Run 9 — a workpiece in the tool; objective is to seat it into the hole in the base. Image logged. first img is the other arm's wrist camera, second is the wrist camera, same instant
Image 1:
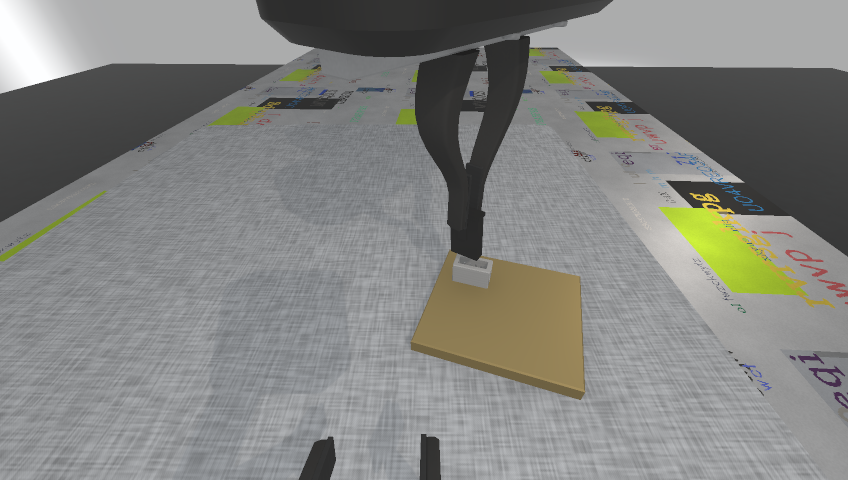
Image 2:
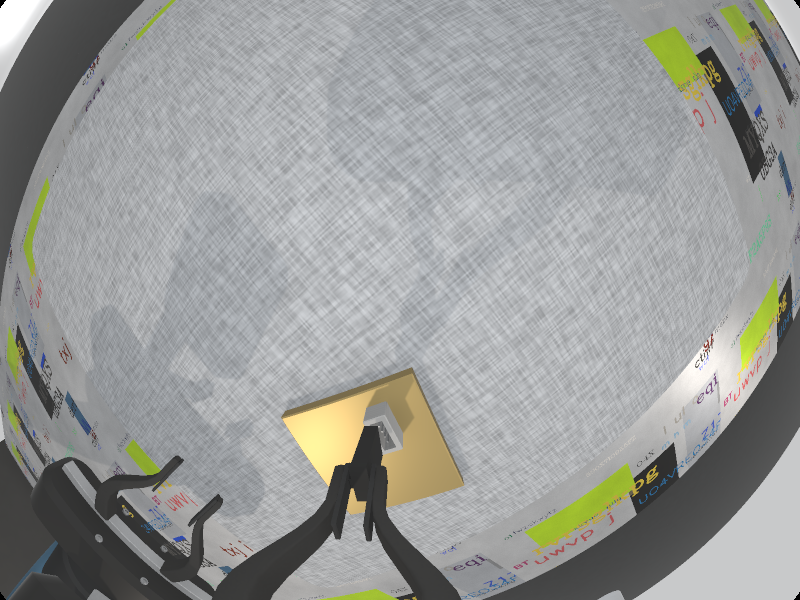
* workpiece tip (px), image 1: (466, 253)
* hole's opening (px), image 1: (473, 262)
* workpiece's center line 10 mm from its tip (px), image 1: (466, 238)
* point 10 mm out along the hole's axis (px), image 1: (474, 248)
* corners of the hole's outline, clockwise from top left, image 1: (460, 256), (488, 262), (486, 269), (457, 262)
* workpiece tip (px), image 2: (373, 441)
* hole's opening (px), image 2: (383, 436)
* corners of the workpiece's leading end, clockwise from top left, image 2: (364, 425), (377, 425), (382, 455), (369, 455)
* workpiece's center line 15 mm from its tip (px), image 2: (367, 463)
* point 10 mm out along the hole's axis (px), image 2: (381, 450)
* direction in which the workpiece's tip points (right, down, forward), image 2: [0.08, -0.15, 0.99]
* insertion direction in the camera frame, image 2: [0.02, -0.19, 0.98]
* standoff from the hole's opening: 7.1 mm
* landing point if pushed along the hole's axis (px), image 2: (375, 431)
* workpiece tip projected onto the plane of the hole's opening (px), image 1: (465, 263)
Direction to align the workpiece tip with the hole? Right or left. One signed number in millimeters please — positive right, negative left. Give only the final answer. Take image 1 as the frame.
4.0
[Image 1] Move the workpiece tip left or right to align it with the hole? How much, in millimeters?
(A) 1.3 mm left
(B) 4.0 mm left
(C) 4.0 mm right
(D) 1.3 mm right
C
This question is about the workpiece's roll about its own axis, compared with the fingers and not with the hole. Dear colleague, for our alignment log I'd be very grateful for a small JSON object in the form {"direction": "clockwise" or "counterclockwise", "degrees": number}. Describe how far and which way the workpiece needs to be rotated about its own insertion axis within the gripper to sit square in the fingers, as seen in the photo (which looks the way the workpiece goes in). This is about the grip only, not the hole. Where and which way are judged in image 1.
{"direction": "clockwise", "degrees": 4}
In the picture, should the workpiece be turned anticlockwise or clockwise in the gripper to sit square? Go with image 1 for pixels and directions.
clockwise
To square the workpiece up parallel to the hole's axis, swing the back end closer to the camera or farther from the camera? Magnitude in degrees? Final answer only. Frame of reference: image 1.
2° farther
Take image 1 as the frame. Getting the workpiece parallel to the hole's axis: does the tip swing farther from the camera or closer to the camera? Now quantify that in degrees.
2° closer
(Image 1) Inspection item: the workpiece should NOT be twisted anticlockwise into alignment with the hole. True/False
False
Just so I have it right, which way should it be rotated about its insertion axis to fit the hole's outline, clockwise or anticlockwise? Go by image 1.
Anticlockwise
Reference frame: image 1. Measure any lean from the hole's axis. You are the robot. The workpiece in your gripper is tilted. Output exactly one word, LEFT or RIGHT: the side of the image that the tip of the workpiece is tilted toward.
RIGHT
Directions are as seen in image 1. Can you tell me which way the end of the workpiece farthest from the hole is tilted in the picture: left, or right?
Left
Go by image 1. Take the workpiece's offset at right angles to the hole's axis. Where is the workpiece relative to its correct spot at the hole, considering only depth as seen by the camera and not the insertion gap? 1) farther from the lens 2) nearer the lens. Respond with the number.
2
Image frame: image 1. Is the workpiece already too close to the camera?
Yes
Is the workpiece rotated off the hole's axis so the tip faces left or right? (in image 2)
right
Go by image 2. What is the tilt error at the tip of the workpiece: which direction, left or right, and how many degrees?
Right, 4°
